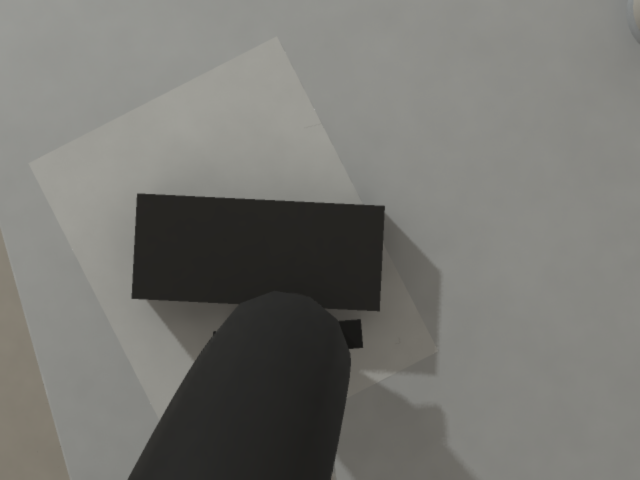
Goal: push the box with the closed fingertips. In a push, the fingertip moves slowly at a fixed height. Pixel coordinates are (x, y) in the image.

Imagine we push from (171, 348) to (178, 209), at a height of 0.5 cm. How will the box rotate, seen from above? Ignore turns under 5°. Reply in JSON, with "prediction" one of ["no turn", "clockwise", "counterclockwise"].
{"prediction": "clockwise"}
